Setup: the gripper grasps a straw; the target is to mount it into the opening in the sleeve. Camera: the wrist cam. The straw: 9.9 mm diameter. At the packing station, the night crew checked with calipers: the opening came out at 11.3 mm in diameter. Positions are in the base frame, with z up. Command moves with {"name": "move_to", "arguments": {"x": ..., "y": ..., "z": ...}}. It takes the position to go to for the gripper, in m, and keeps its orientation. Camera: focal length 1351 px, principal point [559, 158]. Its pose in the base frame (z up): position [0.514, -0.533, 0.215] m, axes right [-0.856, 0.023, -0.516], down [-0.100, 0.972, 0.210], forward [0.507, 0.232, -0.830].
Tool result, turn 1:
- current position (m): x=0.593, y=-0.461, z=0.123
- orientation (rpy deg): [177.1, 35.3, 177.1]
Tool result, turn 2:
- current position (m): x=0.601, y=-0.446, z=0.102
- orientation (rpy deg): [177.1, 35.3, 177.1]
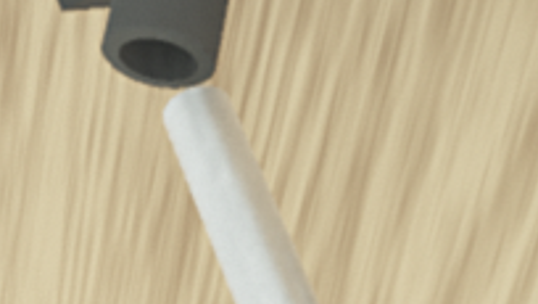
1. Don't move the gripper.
{"name": "move_to", "arguments": {"x": 0.601, "y": -0.446, "z": 0.102}}

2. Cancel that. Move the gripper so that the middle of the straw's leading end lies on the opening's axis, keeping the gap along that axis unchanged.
{"name": "move_to", "arguments": {"x": 0.606, "y": -0.448, "z": 0.107}}
